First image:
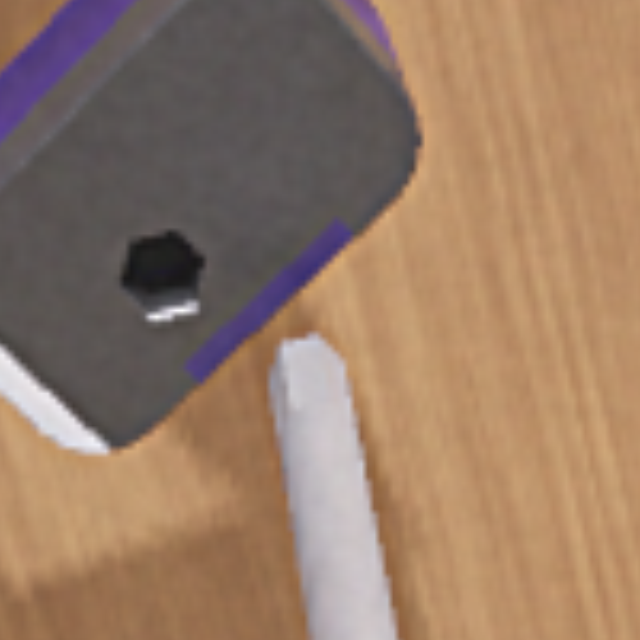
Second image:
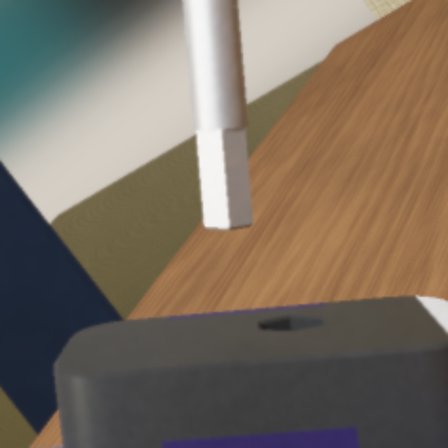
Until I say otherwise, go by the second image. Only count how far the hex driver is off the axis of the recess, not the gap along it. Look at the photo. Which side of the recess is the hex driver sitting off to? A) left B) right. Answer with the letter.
A
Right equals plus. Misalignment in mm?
-4.8 mm
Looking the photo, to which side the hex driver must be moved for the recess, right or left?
Right
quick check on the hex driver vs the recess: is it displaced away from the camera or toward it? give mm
away from the camera, 8.7 mm
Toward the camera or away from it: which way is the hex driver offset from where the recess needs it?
Away
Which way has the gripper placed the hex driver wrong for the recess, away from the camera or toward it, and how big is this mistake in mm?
Away from the camera, 8.7 mm.
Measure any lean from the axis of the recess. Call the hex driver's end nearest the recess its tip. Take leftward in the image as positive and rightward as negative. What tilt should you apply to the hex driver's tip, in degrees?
-2°
